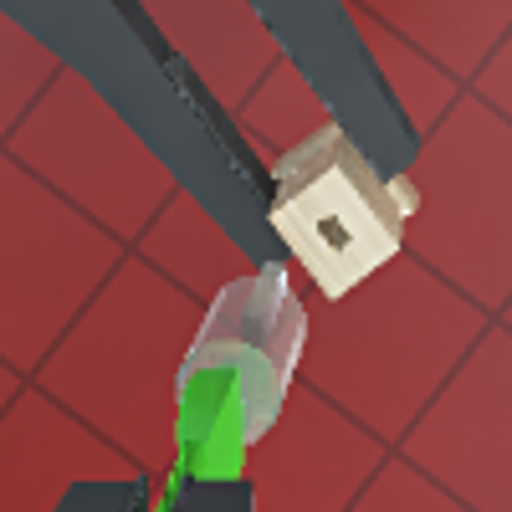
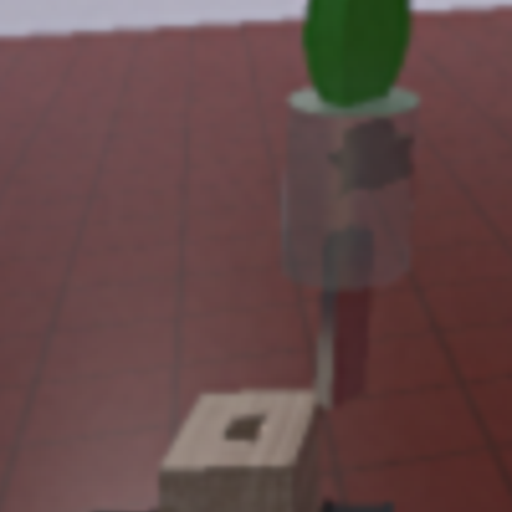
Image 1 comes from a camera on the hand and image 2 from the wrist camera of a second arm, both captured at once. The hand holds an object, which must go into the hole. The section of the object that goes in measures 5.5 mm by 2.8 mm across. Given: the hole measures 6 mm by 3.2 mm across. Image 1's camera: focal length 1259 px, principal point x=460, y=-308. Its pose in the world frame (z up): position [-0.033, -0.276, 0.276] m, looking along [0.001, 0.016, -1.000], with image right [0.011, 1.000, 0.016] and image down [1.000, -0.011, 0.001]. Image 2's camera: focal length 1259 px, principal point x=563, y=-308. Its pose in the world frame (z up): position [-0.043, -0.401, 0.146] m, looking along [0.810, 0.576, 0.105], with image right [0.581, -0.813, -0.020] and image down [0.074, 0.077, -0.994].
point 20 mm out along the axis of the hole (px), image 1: x=320, y=295
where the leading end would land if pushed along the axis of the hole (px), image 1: x=279, y=268
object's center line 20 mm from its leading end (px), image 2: x=349, y=200
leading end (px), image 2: x=337, y=397
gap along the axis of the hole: 3.1 mm
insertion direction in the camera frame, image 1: [-0.01, 0.01, 1.00]
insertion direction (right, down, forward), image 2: [0.02, 1.00, -0.09]

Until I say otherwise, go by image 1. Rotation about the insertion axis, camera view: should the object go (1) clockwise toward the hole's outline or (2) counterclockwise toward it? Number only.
2

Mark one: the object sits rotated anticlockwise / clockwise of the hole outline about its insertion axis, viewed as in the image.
clockwise
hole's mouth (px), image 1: x=334, y=233

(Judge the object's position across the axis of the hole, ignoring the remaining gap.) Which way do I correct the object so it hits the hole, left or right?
right

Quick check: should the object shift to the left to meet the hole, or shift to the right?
It should shift to the right.
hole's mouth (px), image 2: x=244, y=427
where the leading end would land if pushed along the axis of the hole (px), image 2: x=337, y=428

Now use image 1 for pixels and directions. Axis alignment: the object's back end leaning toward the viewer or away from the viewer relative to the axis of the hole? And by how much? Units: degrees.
2 degrees away

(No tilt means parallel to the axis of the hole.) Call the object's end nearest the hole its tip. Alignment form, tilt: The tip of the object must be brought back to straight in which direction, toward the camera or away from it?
The tip must be brought back 2° away from the camera.

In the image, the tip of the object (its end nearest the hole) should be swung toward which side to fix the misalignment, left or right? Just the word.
left

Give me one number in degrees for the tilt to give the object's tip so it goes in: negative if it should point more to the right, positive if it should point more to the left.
+3°
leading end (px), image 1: x=276, y=277

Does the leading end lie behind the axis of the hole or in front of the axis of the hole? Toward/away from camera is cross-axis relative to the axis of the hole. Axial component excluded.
behind

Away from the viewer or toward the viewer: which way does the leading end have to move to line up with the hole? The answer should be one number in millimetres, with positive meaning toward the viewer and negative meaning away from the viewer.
7.2
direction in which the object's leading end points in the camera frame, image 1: [0.06, -0.02, 1.00]
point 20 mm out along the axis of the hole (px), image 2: x=245, y=228
